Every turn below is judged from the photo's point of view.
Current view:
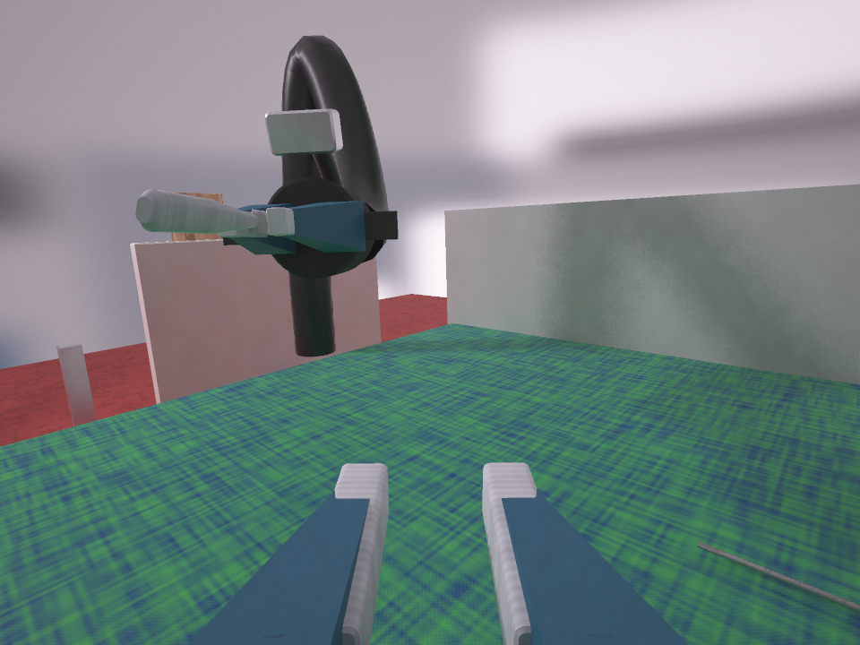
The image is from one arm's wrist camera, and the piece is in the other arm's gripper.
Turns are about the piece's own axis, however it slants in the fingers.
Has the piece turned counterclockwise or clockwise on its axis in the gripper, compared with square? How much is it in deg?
clockwise, 15°
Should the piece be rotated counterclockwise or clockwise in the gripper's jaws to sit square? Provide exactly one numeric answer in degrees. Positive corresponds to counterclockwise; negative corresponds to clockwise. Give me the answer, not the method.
+15
